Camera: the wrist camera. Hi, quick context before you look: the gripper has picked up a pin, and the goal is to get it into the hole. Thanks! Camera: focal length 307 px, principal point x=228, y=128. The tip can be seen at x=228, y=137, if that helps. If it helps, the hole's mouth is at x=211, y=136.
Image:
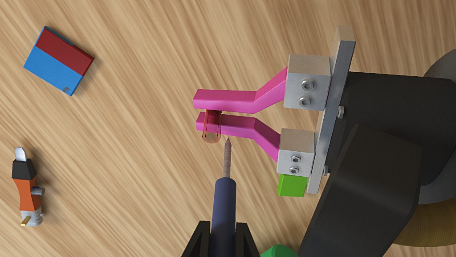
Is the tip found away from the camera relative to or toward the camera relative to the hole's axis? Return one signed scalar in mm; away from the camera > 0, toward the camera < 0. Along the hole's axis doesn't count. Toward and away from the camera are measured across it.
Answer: -0.9
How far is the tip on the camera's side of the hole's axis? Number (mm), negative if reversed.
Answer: 0.9
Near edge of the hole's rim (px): x=211, y=132
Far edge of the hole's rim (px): x=211, y=141
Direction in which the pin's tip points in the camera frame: [0.04, -0.66, 0.75]
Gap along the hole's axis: 0.8 mm
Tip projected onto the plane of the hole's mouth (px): x=228, y=136
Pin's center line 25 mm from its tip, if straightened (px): x=226, y=182
